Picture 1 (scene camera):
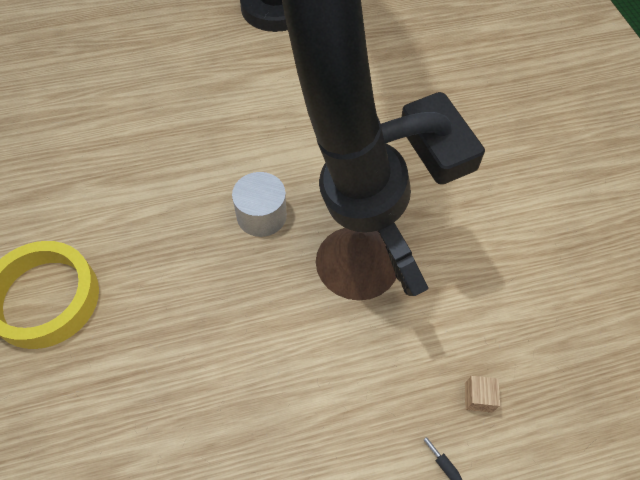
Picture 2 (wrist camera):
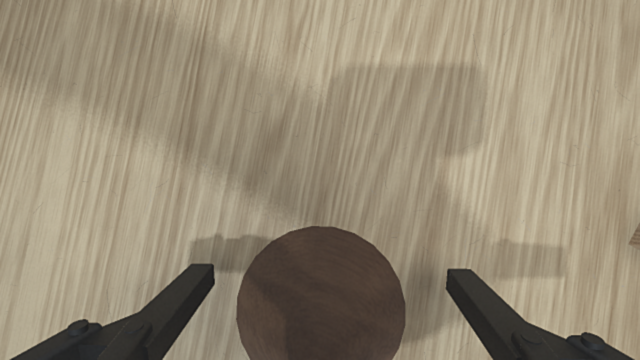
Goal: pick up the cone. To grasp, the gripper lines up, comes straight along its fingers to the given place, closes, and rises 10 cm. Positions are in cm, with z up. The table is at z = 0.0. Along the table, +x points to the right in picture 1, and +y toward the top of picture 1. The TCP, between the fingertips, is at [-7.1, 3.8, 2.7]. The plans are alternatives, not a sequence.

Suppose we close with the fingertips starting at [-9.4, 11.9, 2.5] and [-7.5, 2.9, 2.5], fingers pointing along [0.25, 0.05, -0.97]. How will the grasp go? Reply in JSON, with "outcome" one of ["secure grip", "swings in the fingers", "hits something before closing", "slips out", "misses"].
{"outcome": "hits something before closing"}

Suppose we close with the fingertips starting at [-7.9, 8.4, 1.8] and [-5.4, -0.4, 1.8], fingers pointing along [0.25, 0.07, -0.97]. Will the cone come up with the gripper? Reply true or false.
false
